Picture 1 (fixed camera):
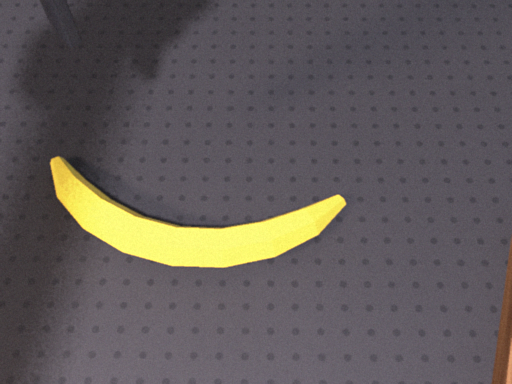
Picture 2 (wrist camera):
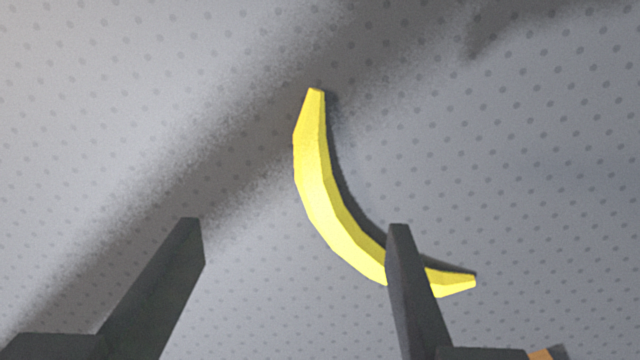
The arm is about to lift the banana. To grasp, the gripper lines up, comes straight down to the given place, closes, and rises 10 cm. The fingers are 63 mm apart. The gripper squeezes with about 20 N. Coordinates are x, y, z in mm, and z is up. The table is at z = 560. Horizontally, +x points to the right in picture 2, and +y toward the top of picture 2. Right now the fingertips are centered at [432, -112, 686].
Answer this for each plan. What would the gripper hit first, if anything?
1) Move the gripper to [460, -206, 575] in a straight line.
The banana
